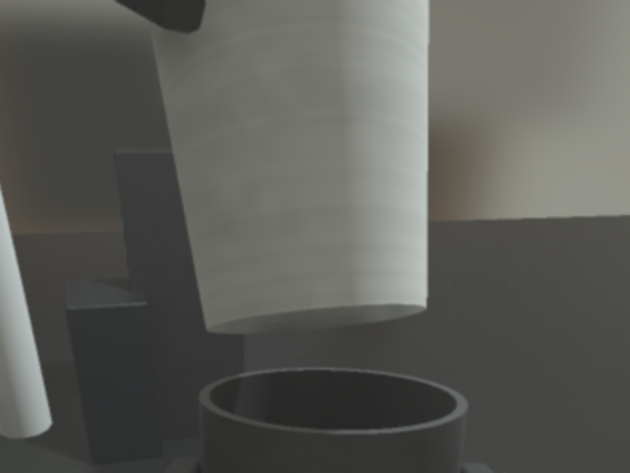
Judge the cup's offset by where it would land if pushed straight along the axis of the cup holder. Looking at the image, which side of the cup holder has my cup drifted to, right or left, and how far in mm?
Left, 4.1 mm

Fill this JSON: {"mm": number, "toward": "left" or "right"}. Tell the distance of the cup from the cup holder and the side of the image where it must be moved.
{"mm": 4.1, "toward": "right"}

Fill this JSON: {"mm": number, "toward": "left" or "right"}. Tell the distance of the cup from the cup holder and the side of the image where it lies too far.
{"mm": 4.1, "toward": "left"}

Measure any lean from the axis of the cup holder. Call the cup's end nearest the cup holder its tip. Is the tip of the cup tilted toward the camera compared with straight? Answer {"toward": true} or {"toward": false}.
{"toward": true}

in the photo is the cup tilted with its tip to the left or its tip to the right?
right

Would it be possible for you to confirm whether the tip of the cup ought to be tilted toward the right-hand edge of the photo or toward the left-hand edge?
It ought to be tilted toward the left-hand edge.

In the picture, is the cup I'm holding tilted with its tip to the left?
No

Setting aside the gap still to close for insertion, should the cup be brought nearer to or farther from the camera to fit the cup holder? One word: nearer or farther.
farther

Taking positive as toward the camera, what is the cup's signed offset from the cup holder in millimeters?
+4.5 mm

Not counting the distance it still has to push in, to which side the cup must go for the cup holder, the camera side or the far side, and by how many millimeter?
To the far side, 4.5 mm.
